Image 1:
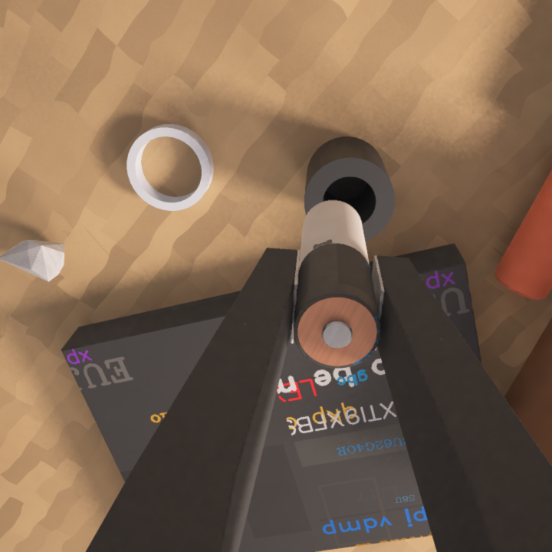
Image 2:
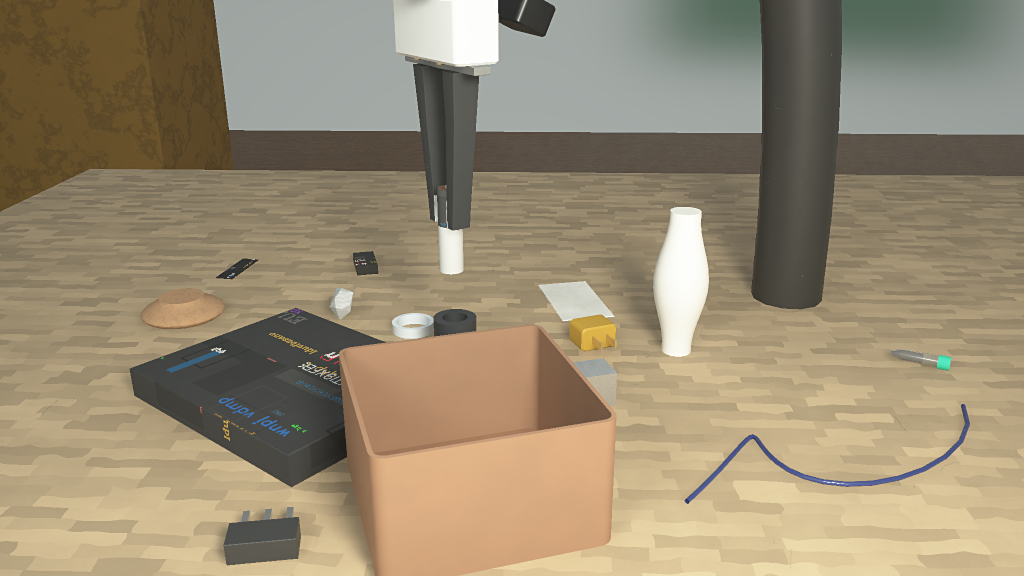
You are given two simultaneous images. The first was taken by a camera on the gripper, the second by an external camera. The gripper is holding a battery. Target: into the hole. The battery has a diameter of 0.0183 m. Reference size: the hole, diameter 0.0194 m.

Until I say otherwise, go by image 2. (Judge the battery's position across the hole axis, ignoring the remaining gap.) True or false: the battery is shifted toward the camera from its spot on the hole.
False
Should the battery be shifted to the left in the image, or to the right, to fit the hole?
It should be shifted to the right.
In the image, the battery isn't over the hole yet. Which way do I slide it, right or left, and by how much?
Right, 1 mm
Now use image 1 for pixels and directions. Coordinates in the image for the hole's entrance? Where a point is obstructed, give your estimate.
(349,202)
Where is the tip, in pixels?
(332,228)
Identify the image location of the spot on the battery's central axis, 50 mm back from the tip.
(335,300)
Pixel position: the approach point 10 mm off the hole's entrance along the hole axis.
(350,210)
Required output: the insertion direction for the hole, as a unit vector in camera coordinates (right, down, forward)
[0.07, -0.41, 0.91]
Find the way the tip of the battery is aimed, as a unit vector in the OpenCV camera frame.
[0.07, -0.41, 0.91]
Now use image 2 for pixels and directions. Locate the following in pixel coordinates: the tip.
(451,270)
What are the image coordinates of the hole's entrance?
(454,317)
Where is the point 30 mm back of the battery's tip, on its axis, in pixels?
(450,232)
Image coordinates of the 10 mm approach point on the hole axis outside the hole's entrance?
(454,305)
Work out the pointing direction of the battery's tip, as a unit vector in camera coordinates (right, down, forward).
[0.00, 0.93, 0.36]
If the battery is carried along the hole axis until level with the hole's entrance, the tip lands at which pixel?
(452,313)
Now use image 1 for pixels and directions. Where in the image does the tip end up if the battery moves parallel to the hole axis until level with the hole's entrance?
(330,195)
